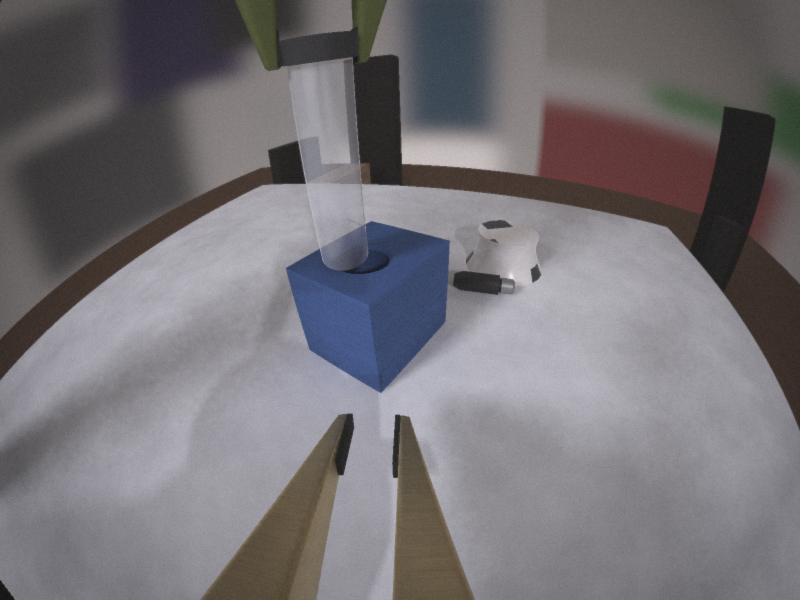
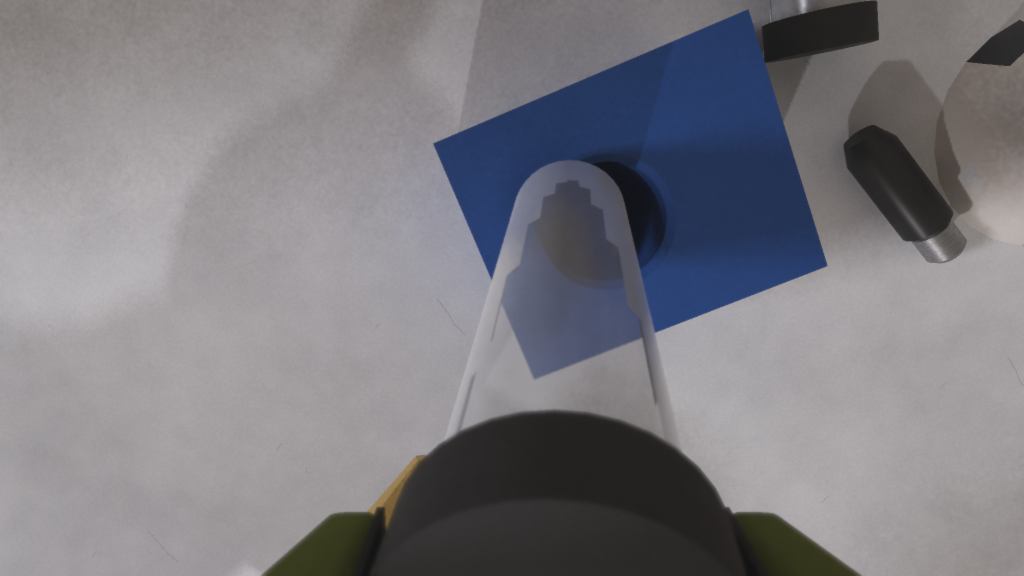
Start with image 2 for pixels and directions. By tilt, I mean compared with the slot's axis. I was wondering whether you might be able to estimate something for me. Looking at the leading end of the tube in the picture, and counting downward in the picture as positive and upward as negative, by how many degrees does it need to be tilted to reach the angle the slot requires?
+11°
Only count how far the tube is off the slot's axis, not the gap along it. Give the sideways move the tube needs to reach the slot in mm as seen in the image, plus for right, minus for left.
+10 mm
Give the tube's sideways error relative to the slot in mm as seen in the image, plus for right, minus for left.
-10 mm
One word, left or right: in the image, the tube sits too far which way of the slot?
left
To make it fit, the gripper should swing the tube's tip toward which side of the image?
Left
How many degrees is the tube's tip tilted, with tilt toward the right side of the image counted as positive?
5°
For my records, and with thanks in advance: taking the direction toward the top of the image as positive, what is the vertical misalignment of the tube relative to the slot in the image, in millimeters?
+3 mm
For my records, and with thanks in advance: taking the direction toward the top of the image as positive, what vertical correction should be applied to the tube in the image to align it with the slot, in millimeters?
-3 mm
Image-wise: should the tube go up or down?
Down
